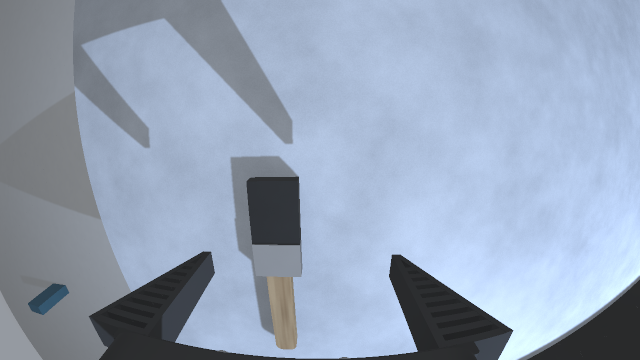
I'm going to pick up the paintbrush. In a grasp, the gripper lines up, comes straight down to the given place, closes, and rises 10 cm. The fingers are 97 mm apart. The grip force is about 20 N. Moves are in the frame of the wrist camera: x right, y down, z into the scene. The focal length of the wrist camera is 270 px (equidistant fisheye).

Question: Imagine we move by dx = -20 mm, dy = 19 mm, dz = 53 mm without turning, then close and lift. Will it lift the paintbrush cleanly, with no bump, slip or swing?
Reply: Yes.

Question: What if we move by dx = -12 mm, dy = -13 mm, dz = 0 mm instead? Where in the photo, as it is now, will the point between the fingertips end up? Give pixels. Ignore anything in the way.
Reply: (276, 242)

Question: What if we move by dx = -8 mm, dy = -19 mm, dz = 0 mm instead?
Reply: (284, 232)

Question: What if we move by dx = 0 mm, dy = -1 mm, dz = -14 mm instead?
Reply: (297, 274)
